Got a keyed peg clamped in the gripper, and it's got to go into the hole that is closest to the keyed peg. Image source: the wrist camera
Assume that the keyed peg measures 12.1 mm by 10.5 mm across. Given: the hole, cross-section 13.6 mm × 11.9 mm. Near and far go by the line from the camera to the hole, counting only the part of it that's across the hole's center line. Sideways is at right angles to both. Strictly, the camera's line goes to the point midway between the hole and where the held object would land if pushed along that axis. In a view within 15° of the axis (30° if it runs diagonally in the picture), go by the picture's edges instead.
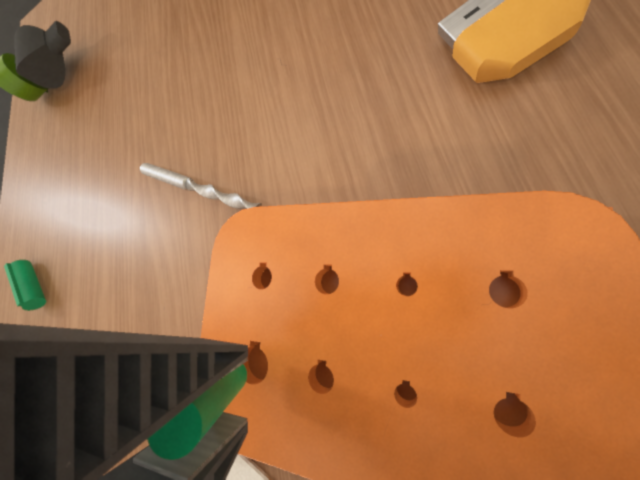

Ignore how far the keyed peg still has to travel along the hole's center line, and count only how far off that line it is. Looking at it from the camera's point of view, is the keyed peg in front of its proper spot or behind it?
behind
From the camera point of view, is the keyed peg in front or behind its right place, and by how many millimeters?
Behind, 3.4 mm
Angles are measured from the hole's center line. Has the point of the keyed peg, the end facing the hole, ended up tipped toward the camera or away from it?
Away from it
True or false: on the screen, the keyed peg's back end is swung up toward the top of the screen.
False
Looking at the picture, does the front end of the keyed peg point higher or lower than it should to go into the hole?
higher
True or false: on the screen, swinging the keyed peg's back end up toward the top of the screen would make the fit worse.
False
